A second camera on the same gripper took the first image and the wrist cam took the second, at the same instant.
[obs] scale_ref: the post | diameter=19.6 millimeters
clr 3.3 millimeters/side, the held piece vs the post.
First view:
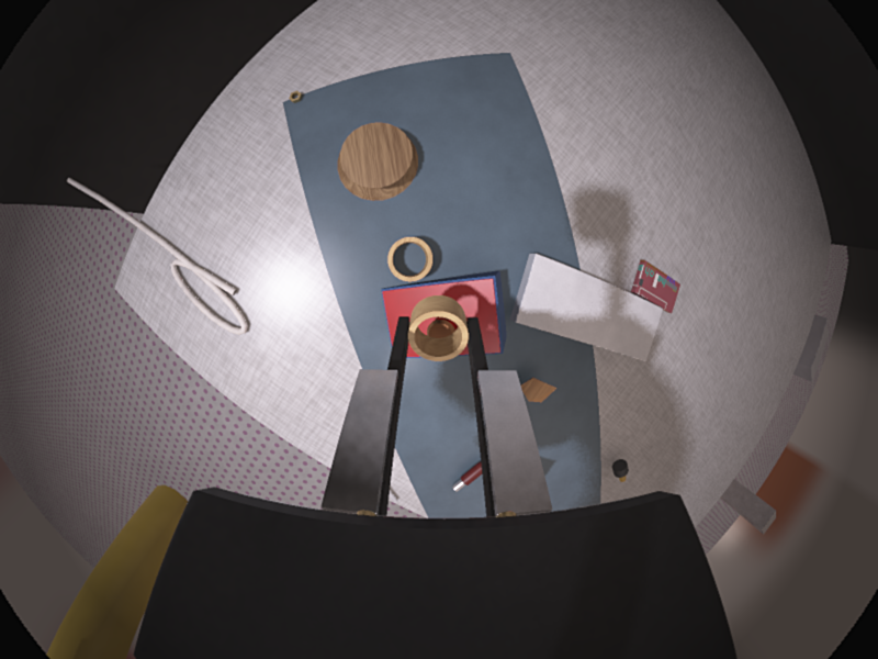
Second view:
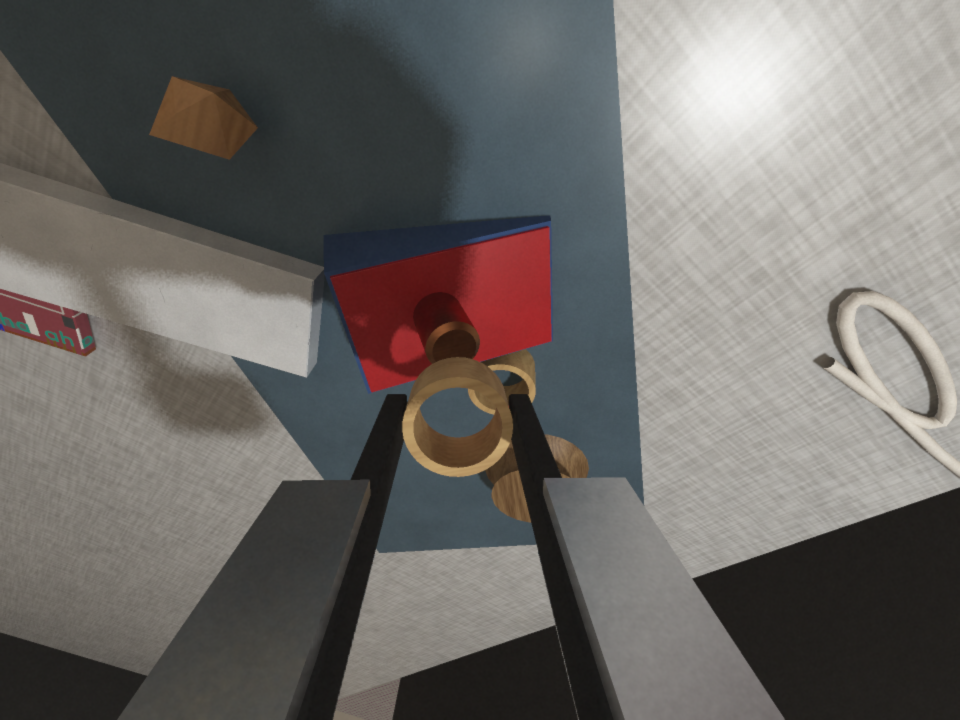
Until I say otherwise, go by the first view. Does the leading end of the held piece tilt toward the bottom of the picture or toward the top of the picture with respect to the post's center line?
up
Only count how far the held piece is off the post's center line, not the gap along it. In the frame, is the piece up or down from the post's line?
It's up from the line in the frame.
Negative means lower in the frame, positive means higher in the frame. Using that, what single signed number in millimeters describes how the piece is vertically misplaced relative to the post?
+13 mm
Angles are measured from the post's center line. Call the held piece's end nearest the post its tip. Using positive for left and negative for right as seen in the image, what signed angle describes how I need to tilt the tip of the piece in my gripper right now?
-14.5°
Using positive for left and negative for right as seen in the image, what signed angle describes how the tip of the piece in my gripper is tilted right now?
14.5°
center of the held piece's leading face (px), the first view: (438, 319)
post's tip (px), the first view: (440, 334)
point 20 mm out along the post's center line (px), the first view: (431, 344)
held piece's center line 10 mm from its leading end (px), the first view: (438, 328)
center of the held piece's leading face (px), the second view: (458, 402)
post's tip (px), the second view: (454, 349)
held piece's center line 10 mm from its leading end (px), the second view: (458, 415)
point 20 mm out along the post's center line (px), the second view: (471, 383)
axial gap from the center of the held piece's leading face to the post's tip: 13 mm
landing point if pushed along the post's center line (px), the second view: (449, 381)
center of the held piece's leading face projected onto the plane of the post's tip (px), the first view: (443, 315)
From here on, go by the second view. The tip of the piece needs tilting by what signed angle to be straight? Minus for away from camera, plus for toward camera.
+20.3°
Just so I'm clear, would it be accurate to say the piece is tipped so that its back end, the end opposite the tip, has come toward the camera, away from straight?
Yes
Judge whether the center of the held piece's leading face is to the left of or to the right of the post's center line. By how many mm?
6 mm left
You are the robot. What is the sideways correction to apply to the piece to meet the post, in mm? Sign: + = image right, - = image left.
+6 mm
